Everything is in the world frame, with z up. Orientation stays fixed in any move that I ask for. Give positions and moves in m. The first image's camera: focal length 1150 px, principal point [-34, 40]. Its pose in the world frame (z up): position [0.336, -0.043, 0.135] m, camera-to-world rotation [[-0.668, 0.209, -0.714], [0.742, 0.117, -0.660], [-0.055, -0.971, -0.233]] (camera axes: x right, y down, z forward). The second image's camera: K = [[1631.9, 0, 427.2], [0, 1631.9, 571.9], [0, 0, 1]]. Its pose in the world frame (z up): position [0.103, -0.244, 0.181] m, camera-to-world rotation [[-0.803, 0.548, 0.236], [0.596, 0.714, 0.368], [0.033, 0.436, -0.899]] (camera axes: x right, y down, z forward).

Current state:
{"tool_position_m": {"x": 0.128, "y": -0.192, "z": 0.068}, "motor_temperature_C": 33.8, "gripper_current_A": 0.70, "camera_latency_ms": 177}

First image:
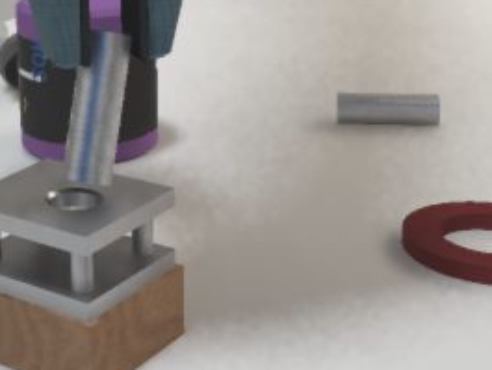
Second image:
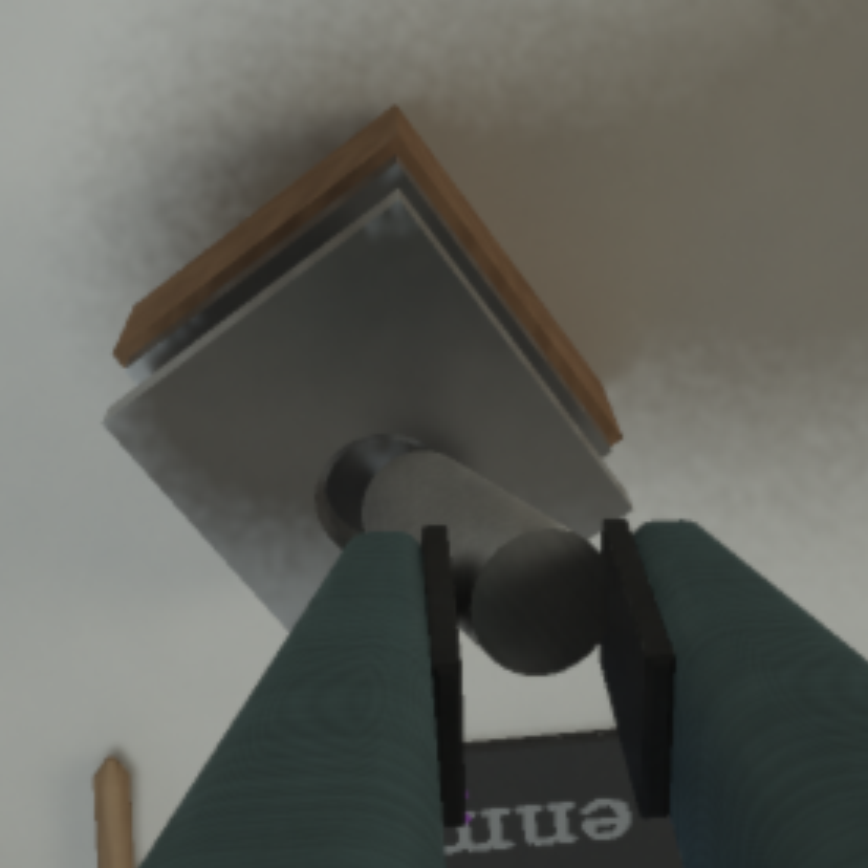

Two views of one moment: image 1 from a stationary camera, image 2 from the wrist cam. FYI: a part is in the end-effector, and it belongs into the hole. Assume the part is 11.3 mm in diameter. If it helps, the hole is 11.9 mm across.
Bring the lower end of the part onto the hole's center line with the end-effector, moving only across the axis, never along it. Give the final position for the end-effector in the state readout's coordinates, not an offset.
{"x": 0.131, "y": -0.194, "z": 0.068}
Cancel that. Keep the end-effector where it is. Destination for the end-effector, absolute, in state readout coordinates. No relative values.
{"x": 0.128, "y": -0.192, "z": 0.068}
